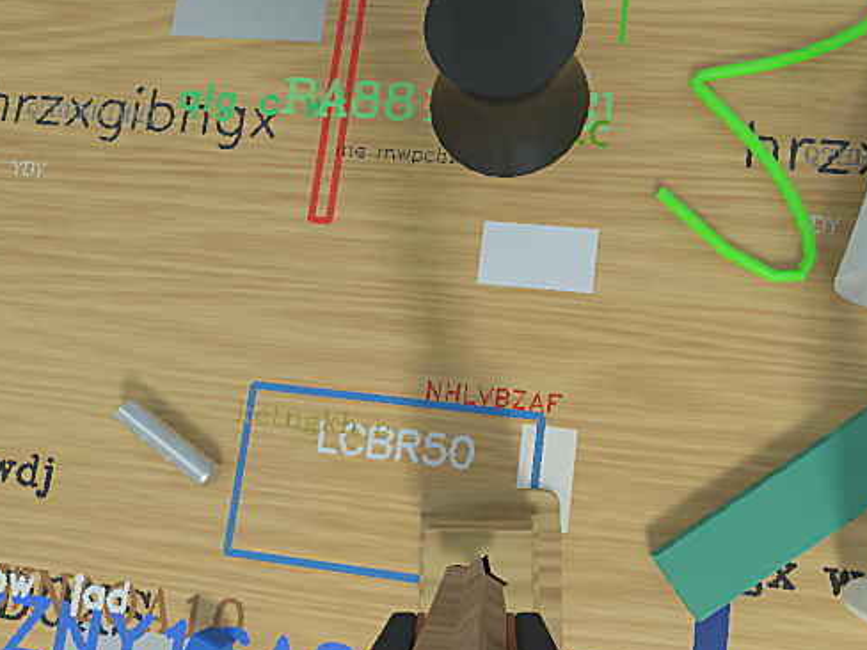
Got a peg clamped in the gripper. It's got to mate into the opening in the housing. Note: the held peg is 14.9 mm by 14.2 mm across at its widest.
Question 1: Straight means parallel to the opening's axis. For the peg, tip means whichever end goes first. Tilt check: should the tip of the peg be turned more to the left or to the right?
right

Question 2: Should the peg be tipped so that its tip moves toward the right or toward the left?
Its tip should move toward the right.

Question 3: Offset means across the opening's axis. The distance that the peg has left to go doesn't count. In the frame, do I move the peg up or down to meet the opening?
down
